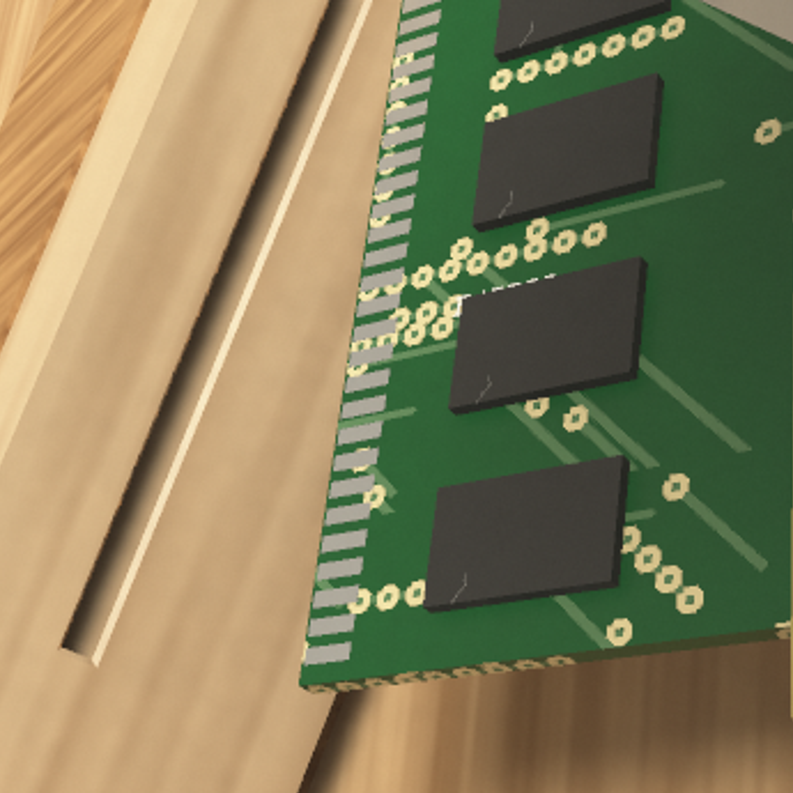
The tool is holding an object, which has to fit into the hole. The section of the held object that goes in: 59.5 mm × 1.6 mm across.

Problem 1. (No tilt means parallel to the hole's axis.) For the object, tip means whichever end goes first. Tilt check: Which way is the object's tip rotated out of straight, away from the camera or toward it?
The tip is rotated 19.3° toward the camera.

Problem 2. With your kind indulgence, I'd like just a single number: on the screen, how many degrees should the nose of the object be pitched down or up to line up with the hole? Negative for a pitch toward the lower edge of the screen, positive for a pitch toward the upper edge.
+12.5°

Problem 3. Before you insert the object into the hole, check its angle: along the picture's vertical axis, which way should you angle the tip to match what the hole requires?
Up
